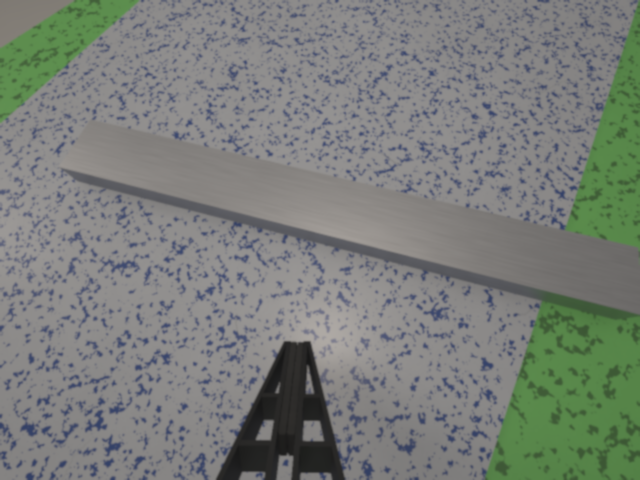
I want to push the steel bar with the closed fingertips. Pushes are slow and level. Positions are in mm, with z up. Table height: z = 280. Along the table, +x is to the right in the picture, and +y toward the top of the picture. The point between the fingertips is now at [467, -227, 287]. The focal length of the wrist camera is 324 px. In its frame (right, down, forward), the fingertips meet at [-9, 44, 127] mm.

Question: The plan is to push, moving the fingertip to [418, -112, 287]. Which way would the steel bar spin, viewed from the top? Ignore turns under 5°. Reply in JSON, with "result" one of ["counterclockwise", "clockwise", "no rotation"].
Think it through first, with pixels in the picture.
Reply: The push goes from [297, 351] to [209, 117].
In the picture, it goes mostly up.
The center of mass is at [331, 211].
The push's line passes left of the center of mass.
Pushing up, left of the center of mass, turns it clockwise.
Answer: {"result": "clockwise"}
